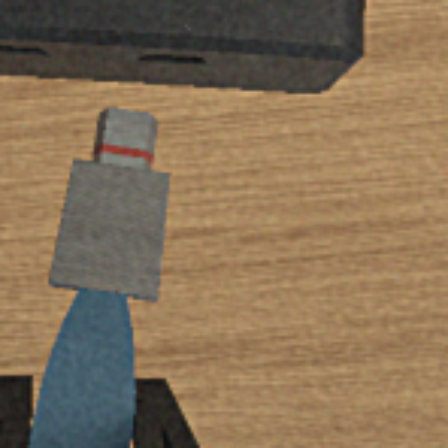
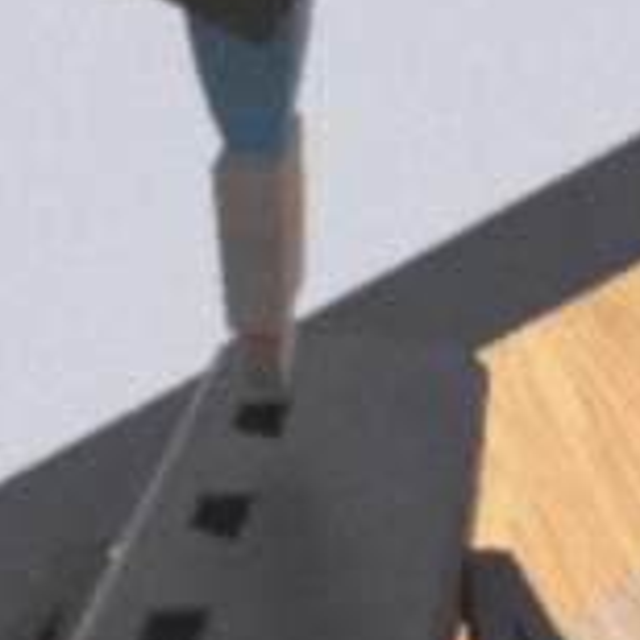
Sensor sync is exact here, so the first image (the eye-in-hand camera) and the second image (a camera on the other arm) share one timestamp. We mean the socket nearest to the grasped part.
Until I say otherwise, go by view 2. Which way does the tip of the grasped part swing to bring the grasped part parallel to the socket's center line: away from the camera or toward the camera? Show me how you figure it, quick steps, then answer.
Tip at x=270, y=372
20 mm back along its center line: x=260, y=175
If it were straight, that would be at x=276, y=169
The difference has a component of 5.6 px toward the camera
At about 3.37 px/mm, that's 5.6 / 3.37 = 1.7 mm
Its rear end leans asin(1.7 / 20) = 5° that way, so its tip points away from the camera
Final answer: Toward
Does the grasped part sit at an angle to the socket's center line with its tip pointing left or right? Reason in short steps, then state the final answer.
Tip at x=270, y=372
20 mm back along its center line: x=260, y=175
If it were straight, that would be at x=276, y=169
The difference has a component of 16.1 px left
At about 11.25 px/mm, that's 16.1 / 11.25 = 1.4 mm
Its rear end leans asin(1.4 / 20) = 4° that way, so its tip points right
Final answer: Right
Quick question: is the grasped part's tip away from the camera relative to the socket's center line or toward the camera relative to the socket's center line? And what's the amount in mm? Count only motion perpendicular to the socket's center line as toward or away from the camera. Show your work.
View 2: tip at x=270, y=372, socket at x=260, y=416
View 1: tip at x=129, y=112, socket at x=173, y=59
Let g be the gap along the axis, d the offset away from view 2's camera, and s the offset to the right in view 2
s ≈ 0.8 mm
In view 2 it looks 4.1 mm out along the axis: 0.91 g + 0.42 d = 4.1
In view 1 it looks -5.3 mm across the axis (right is positive): 1.0 d + 0.1 s = -5.3
Solving: g = 7.0 mm, d = -5.4 mm
Final answer: Toward, 5.4 mm
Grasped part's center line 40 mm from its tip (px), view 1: x=83, y=422
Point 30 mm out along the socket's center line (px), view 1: x=161, y=293
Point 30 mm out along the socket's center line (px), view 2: x=268, y=120
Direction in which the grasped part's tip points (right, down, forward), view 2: [0.04, 0.90, 0.44]
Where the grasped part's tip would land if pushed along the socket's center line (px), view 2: x=268, y=440
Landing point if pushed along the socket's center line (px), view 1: x=132, y=59
